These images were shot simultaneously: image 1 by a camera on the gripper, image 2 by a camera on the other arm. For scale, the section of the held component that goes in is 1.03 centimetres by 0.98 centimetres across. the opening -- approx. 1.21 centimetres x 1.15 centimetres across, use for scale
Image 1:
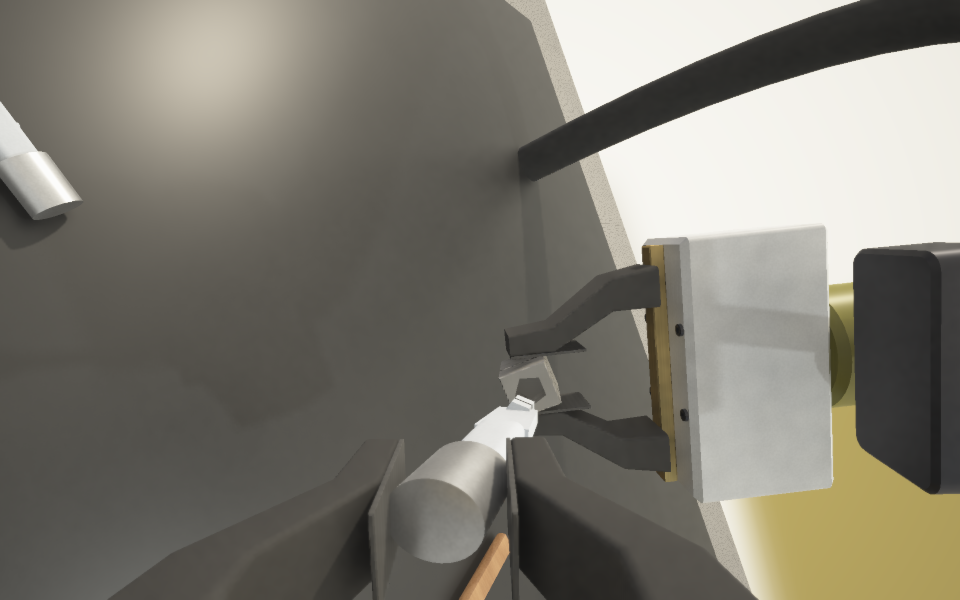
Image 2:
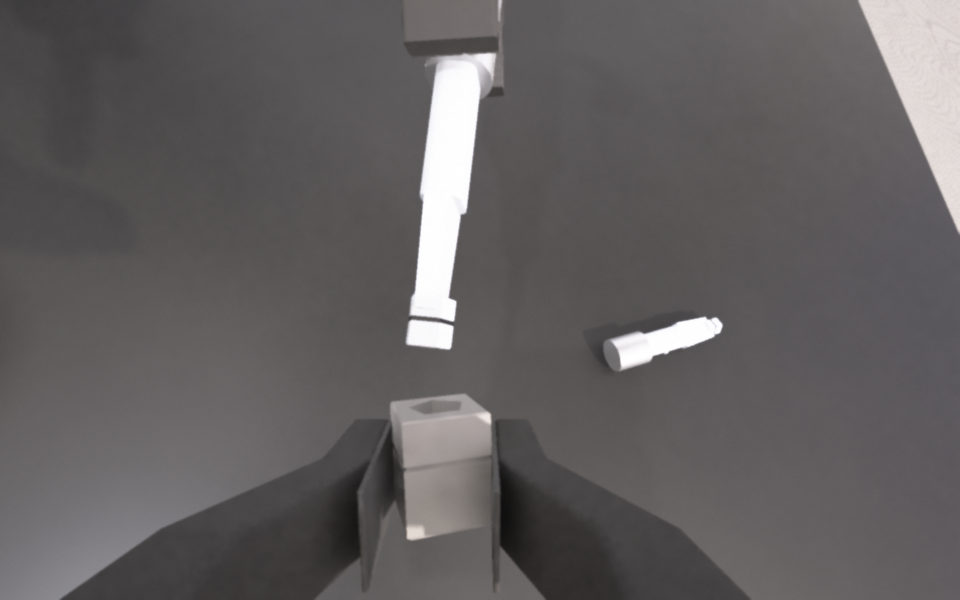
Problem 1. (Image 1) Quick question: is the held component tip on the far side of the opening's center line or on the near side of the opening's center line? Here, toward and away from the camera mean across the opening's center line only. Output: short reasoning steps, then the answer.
Image 1: tip at [522, 409], opening at [530, 390]
Image 2: tip at [426, 346], opening at [437, 406]
Let g be the gap along the axis, d the offset away from image 1's camera, and s the offset to the right in image 1
s ≈ -2.9 mm
In image 1 it looks 6.5 mm out along the axis: 0.34 g + 0.94 d + 0.02 s = 6.5
In image 2 it looks 13.3 mm out along the axis: 0.97 g + 0.04 d - 0.24 s = 13.3
Solving: g = 12.9 mm, d = 2.3 mm
Answer: far side
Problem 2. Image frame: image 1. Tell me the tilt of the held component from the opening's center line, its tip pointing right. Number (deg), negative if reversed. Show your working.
Tip at [522, 409]
50 mm back along its center line: [485, 454]
If it were straight, that would be at [521, 481]
The difference has a component of 35.5 px left
At about 3.79 px/mm, that's 35.5 / 3.79 = 9.4 mm
Its back end leans asin(9.4 / 50) = 11° that way, so its tip points right
Answer: +11
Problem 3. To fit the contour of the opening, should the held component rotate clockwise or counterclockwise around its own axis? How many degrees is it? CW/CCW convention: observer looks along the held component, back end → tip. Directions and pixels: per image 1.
23 deg counterclockwise
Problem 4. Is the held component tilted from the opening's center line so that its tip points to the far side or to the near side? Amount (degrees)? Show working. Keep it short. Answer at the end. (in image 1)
Tip at [522, 409]
50 mm back along its center line: [485, 454]
If it were straight, that would be at [521, 481]
The difference has a component of 23.3 px to the near side
At about 3.53 px/mm, that's 23.3 / 3.53 = 6.6 mm
Its back end leans asin(6.6 / 50) = 8° that way, so its tip points to the far side
Answer: 8 deg to the far side
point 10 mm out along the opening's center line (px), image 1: [530, 400]
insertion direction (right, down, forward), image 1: [0.09, -0.16, 0.98]
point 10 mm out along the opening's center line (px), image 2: [435, 360]
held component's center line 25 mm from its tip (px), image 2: [439, 237]
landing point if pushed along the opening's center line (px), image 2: [429, 403]
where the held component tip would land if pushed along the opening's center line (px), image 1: [522, 396]
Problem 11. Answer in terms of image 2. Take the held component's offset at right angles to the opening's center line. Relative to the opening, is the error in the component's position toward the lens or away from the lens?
Away from the lens
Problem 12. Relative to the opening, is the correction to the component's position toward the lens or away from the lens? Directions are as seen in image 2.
Toward the lens
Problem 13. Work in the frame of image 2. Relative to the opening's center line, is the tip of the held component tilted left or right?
left
